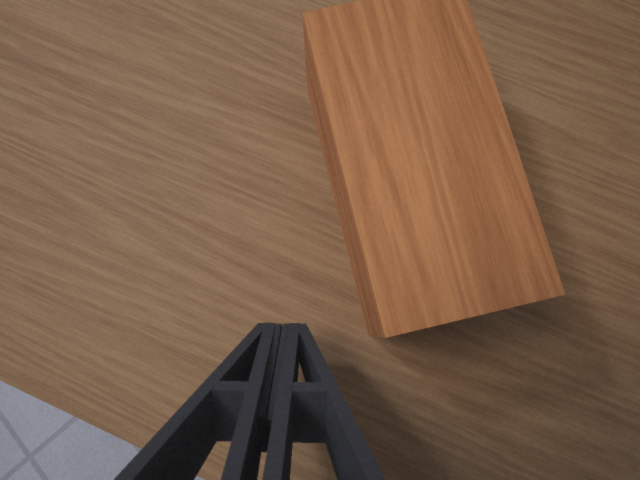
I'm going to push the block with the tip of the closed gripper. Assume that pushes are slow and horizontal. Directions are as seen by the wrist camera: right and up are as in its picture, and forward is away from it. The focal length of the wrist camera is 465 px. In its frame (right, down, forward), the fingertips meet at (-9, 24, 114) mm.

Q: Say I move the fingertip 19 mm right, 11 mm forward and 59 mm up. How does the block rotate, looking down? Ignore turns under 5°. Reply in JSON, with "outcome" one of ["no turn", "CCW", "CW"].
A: {"outcome": "CW"}

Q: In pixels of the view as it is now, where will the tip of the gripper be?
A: (355, 110)

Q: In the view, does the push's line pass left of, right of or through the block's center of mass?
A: Left of it
